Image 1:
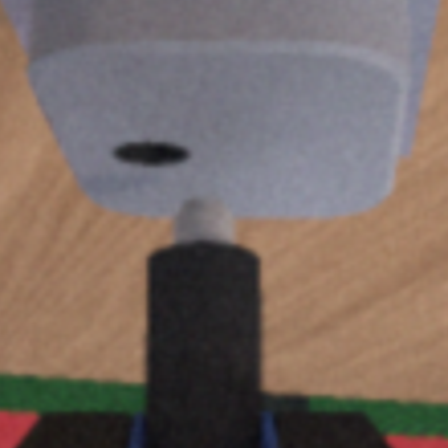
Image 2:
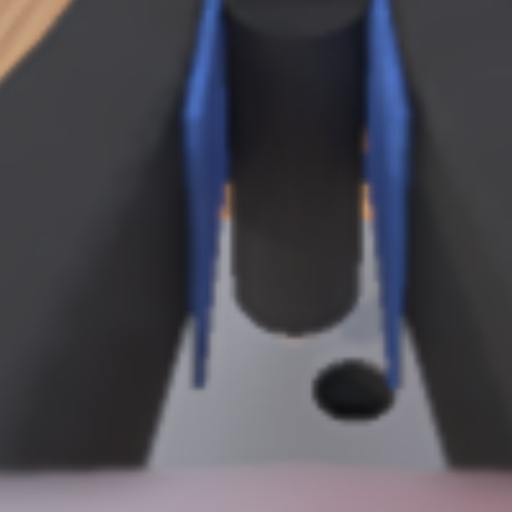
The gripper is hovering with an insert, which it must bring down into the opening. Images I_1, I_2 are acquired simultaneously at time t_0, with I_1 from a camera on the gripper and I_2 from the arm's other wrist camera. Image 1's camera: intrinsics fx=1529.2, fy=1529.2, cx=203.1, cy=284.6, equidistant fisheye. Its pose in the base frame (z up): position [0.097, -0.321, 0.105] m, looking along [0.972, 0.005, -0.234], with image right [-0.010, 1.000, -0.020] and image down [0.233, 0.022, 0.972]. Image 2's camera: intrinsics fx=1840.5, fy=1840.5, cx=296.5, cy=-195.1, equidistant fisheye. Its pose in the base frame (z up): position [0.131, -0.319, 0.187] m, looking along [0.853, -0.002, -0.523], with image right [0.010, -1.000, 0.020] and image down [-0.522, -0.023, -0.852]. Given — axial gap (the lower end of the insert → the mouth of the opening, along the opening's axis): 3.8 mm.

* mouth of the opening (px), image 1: (150,154)
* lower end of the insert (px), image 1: (203,205)
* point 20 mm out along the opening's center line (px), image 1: (144,352)
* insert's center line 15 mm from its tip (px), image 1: (203,346)
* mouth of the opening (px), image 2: (354,390)
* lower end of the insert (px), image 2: (296,325)
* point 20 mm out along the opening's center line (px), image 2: (364,237)
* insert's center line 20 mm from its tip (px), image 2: (296,185)
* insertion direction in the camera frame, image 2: [-0.02, 0.85, 0.52]
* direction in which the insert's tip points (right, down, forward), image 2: [0.00, 0.79, 0.61]
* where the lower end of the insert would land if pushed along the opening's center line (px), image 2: (295,353)
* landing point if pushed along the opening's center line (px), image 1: (204,169)
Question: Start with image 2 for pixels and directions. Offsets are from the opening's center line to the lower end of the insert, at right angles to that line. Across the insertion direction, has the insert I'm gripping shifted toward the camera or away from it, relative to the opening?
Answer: It has shifted away from the camera.
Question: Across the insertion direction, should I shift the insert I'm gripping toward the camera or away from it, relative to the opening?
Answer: I should shift it toward the camera.
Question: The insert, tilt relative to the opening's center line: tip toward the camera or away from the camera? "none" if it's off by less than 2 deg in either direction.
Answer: away
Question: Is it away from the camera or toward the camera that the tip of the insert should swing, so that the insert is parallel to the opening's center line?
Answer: toward
